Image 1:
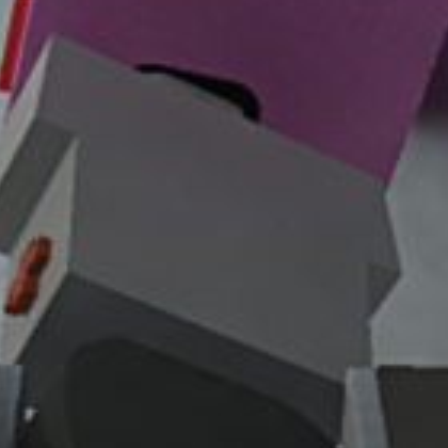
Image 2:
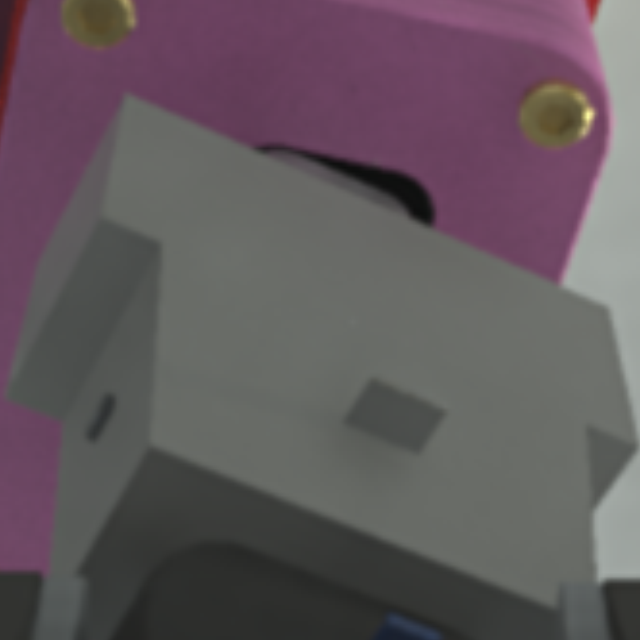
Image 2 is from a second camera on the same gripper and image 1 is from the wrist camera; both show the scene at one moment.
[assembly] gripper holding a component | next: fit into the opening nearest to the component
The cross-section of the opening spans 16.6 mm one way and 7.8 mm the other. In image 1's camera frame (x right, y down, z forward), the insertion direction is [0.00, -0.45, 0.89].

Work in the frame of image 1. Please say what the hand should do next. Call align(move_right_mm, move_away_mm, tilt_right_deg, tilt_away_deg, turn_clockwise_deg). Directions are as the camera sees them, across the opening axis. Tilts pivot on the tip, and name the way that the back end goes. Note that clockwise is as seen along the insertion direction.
align(-0.2, -0.4, 0, 0, -13)
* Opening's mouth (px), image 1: x=187, y=104
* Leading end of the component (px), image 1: x=189, y=107
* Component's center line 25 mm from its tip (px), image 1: x=187, y=232
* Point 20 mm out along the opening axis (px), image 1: x=186, y=201
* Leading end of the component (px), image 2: x=326, y=201
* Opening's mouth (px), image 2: x=328, y=203
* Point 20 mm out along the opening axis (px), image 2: x=326, y=347
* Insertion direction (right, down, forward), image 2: [0.00, -0.46, 0.89]
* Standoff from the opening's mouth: 0.2 mm
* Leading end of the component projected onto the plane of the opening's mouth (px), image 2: x=326, y=200
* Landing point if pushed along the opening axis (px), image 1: x=189, y=106
